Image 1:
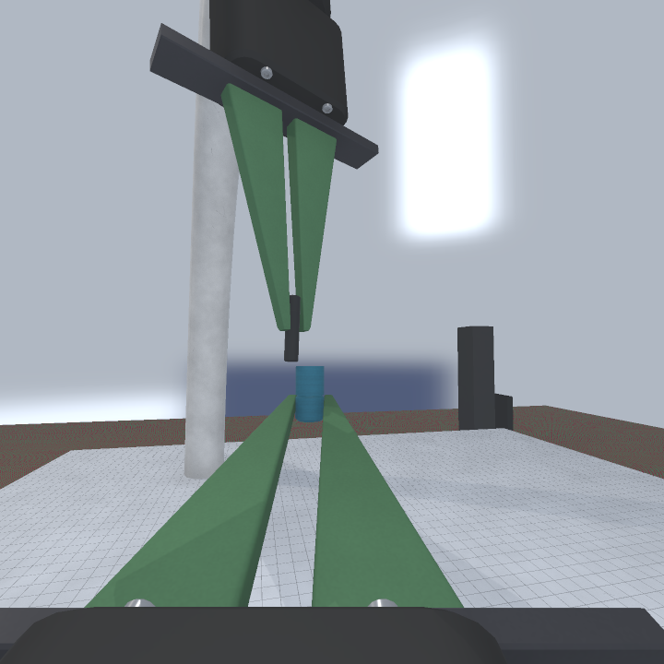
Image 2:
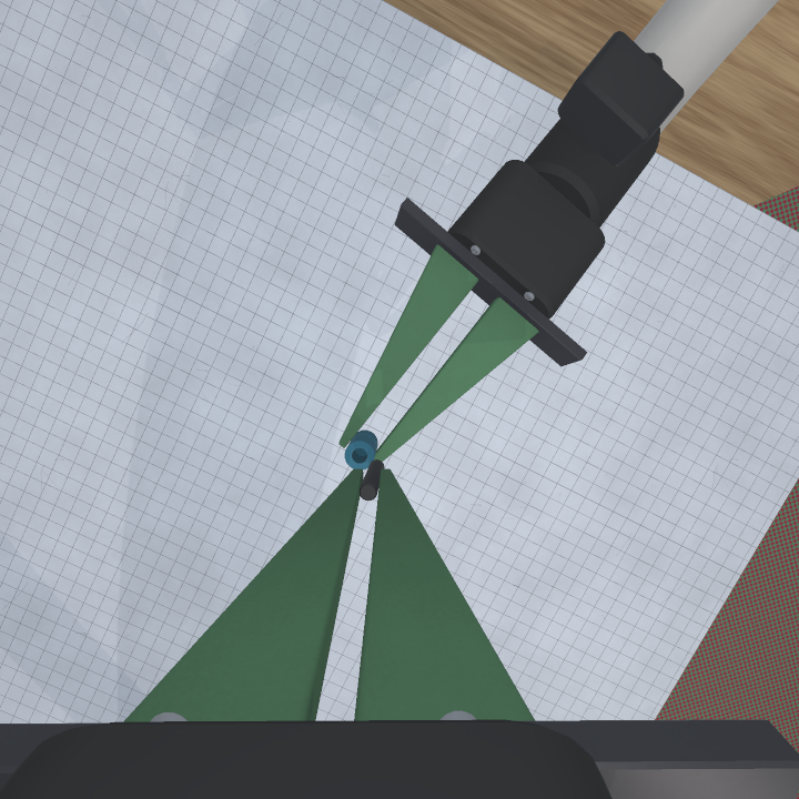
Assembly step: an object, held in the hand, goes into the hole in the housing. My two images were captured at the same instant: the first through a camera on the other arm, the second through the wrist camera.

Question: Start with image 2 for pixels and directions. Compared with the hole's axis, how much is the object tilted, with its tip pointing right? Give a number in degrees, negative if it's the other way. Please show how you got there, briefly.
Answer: Tip at (376, 466)
20 mm back along its center line: (371, 482)
If it were straight, that would be at (373, 482)
The difference has a component of 1.7 px left
At about 2.68 px/mm, that's 1.7 / 2.68 = 0.6 mm
Its rear end leans asin(0.6 / 20) = 2° that way, so its tip points right
=> +2
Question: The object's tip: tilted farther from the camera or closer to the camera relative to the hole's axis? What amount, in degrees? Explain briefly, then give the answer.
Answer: Tip at (376, 466)
20 mm back along its center line: (371, 482)
If it were straight, that would be at (373, 482)
The difference has a component of 1.2 px farther from the camera
At about 2.59 px/mm, that's 1.2 / 2.59 = 0.5 mm
Its rear end leans asin(0.5 / 20) = 1° that way, so its tip points closer to the camera
=> closer, 1 deg
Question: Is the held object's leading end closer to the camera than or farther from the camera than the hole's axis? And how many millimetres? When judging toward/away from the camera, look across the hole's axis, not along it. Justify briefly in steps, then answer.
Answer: Image 2: tip at (376, 466), hole at (359, 455)
Image 1: tip at (291, 361), hole at (310, 366)
Let g be the gap along the axis, d the offset away from image 2's camera, and s the offset to the right in image 2
s ≈ 8.3 mm
In image 2 it looks 1.5 mm out along the axis: 0.28 g + 0.96 d - 0.08 s = 1.5
In image 1 it looks 2.0 mm out along the axis: 1.0 g = 2.0
Solving: g = 2.0 mm, d = 1.7 mm
=> farther, 1.7 mm
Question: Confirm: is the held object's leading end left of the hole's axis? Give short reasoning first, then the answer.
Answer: Tip at (376, 466), hole at (359, 455)
Gap along the axis ≈ 2.0 mm
Pushed straight in, it lands at (377, 465)
Its miss has a component of 19.7 px right
Scale that way ≈ 2.36 px/mm
Offset = 19.7 / 2.36 = 8.3 mm
=> no
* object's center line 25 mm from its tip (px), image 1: (293, 306)
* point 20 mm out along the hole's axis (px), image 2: (353, 469)
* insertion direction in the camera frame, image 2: [0.01, -0.13, 0.99]
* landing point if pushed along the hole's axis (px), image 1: (291, 366)
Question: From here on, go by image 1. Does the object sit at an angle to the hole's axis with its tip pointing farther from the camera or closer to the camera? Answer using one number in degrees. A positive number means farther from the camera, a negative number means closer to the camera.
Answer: -2
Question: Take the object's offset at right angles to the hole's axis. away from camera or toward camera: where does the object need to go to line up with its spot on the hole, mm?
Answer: away from camera, 0.8 mm
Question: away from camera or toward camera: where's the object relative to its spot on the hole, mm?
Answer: toward camera, 0.8 mm
